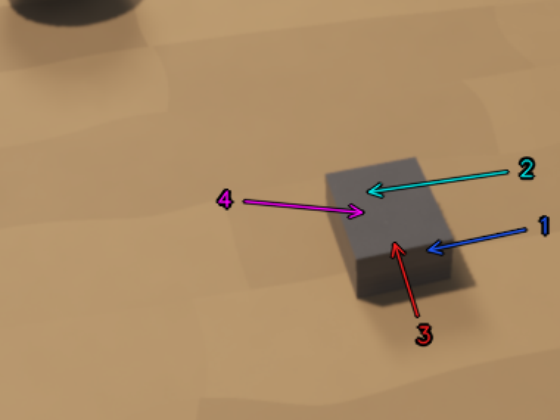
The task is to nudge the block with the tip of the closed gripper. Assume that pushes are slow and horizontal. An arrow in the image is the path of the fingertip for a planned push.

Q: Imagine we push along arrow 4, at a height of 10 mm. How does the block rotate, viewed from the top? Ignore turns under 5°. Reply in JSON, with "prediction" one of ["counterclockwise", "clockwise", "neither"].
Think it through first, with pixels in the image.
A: The push goes from (244, 201) to (361, 212).
In the image, it goes mostly right.
The center of mass is at (387, 225).
The push's line passes above the center of mass.
Pushing right, above the center of mass, turns it clockwise.
Answer: {"prediction": "clockwise"}
